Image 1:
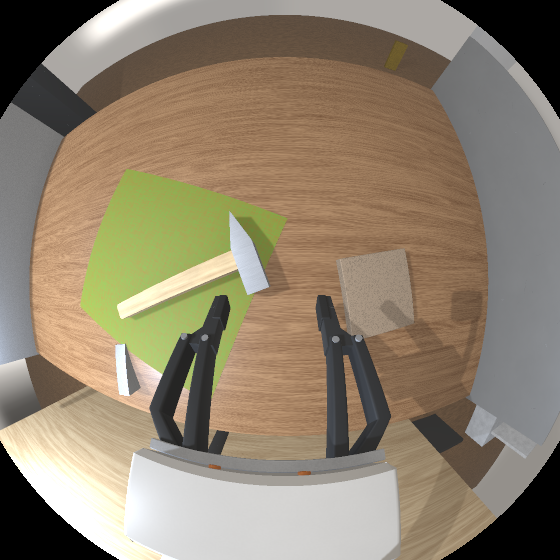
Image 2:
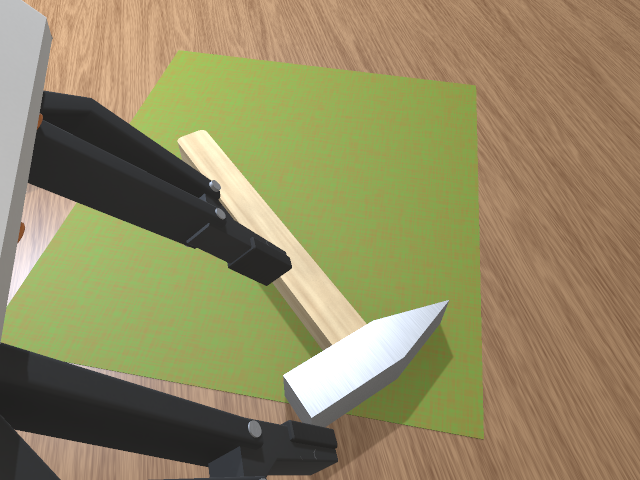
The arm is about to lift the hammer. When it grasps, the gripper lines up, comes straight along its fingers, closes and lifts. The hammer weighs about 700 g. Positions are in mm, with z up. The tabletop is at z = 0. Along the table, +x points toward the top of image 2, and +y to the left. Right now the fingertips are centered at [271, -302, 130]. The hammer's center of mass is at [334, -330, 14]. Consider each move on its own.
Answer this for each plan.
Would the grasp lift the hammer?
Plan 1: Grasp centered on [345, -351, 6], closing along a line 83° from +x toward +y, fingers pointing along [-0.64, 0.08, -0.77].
No
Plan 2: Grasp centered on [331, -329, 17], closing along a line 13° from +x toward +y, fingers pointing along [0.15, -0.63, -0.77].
No
